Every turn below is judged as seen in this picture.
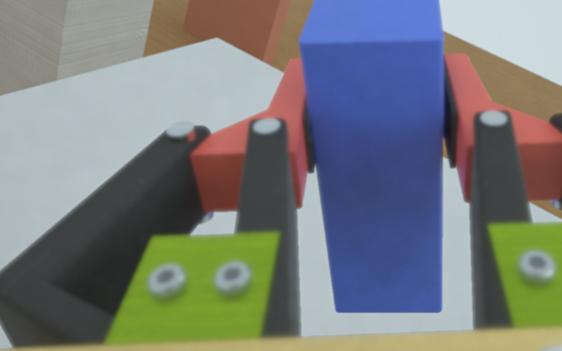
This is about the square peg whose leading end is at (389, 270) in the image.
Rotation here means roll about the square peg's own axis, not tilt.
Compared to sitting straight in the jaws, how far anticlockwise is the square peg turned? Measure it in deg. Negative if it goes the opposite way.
-4
